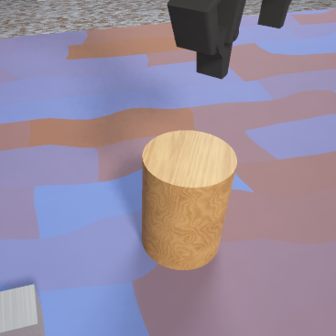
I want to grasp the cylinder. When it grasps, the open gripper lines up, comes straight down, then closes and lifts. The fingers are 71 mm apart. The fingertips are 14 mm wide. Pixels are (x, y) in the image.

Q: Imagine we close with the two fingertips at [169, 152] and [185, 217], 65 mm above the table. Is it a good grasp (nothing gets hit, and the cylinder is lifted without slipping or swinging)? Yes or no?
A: Yes
